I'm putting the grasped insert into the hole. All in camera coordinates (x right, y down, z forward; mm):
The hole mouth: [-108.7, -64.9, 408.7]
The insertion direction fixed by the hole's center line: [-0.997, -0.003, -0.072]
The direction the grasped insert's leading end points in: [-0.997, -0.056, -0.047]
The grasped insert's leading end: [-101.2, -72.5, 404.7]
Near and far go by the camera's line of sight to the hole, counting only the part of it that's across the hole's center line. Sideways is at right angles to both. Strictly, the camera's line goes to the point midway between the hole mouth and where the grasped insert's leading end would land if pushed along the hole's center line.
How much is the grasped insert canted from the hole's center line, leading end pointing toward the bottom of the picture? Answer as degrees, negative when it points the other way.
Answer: -2.8
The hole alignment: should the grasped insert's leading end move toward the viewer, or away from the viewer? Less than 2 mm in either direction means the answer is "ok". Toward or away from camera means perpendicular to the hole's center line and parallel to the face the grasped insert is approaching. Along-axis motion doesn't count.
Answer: away
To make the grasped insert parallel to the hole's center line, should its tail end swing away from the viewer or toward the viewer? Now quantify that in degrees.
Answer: away, 1.9 deg
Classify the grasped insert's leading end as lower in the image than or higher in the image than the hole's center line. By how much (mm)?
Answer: higher, 8.2 mm
